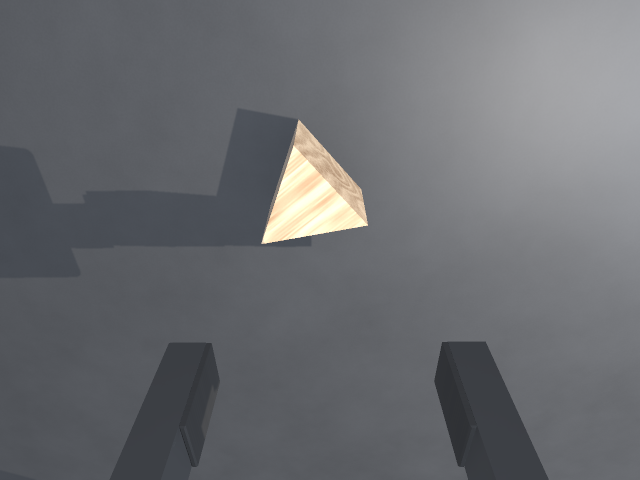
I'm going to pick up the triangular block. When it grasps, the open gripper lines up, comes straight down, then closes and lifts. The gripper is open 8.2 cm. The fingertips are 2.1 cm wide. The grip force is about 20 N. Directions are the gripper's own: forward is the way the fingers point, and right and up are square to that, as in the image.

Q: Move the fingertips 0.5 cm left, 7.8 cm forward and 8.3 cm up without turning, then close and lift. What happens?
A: The fingers miss it, and close on air.

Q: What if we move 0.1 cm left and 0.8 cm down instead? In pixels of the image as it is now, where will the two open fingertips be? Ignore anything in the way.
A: [217, 376] and [432, 376]

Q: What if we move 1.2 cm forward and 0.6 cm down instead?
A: [225, 348] and [428, 347]
